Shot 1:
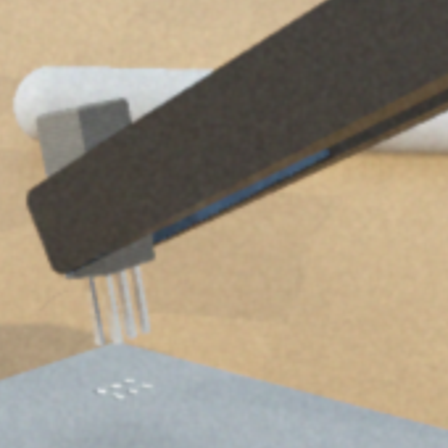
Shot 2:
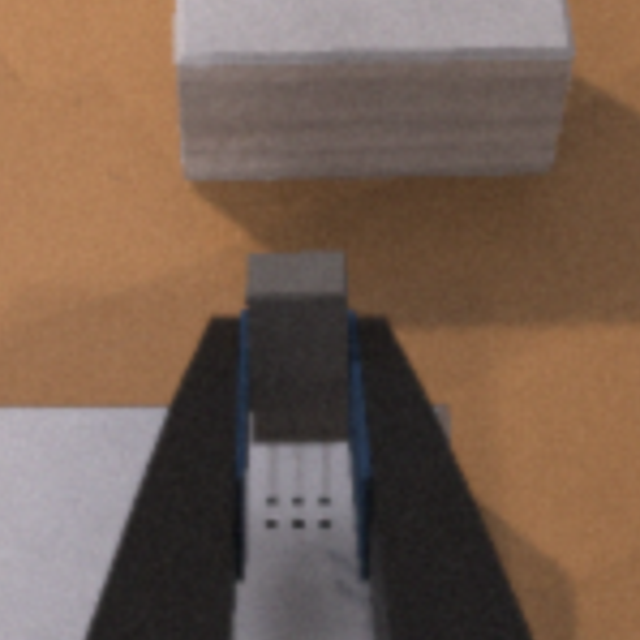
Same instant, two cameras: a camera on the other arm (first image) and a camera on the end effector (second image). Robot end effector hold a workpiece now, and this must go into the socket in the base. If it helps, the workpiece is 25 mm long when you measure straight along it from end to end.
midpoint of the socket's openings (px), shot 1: (121, 389)
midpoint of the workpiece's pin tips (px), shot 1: (123, 338)
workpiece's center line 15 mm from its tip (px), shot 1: (98, 202)
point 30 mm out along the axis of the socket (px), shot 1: (133, 116)
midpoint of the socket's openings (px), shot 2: (298, 510)
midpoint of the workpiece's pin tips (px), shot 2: (299, 481)
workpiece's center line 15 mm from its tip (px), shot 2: (297, 362)
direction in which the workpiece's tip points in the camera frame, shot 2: [0.02, 0.76, 0.65]
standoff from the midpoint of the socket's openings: 5.8 mm
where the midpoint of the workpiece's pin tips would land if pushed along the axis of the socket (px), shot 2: (299, 510)
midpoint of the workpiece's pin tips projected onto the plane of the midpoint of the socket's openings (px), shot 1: (121, 388)
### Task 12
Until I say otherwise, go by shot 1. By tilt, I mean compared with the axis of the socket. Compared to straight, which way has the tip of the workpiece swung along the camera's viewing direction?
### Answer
Toward the camera
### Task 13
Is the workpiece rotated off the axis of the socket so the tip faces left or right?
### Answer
right
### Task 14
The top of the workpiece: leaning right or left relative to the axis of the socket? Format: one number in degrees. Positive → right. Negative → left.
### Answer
-13.0
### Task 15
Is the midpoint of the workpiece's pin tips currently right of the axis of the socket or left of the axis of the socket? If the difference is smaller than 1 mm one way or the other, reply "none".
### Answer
none
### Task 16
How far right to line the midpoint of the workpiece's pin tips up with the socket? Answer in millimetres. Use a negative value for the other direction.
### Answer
0.0
